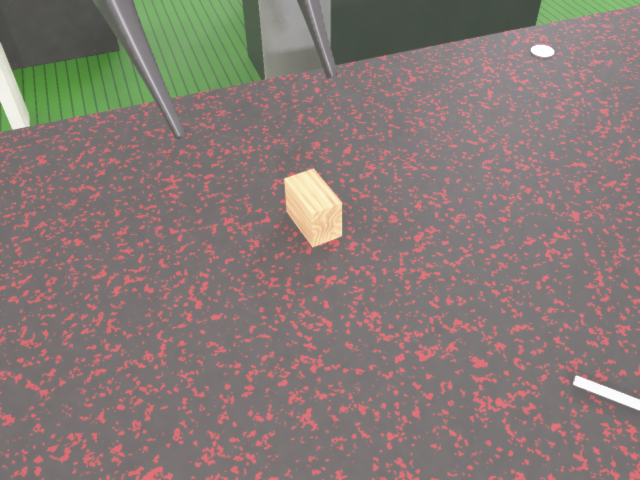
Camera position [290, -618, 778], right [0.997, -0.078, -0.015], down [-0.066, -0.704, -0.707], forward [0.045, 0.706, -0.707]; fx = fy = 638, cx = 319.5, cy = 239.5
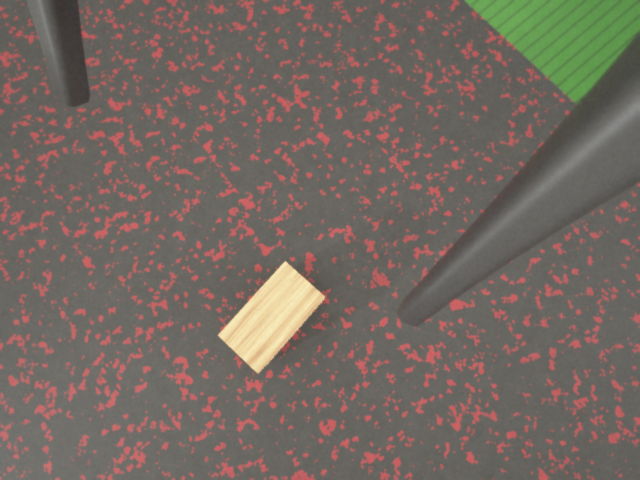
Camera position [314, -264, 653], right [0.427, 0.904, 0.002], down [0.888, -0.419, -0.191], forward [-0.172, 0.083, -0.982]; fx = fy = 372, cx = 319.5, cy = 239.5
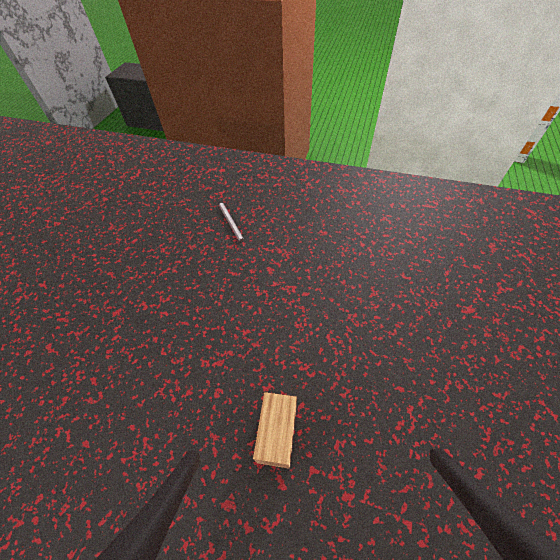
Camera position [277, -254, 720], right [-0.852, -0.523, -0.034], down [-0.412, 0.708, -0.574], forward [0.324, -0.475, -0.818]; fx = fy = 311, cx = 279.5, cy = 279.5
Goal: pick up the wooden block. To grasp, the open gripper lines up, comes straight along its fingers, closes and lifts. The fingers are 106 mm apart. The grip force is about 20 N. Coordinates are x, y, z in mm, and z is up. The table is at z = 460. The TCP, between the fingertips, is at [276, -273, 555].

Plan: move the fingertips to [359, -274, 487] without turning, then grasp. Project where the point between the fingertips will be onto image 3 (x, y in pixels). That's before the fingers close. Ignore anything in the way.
[208, 397]

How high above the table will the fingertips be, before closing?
27 mm

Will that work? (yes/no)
no

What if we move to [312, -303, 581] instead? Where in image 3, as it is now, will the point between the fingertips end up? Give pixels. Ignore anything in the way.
[279, 345]

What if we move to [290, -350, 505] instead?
[344, 349]
